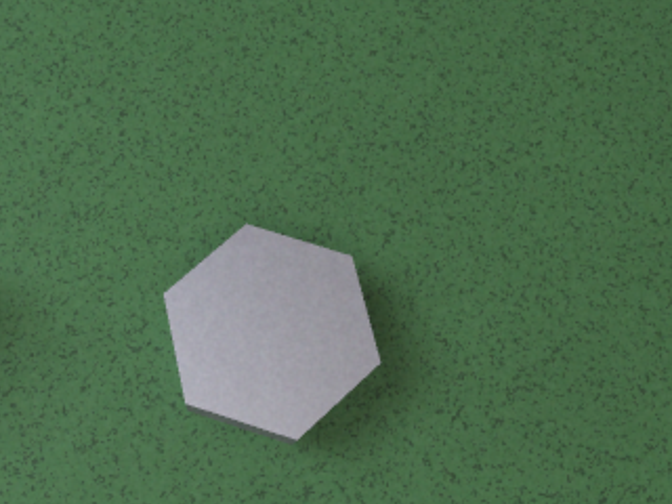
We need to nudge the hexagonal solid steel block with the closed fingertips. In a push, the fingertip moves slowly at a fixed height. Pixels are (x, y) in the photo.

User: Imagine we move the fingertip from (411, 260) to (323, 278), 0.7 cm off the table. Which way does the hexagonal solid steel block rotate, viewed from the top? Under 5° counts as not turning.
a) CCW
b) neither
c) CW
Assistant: a
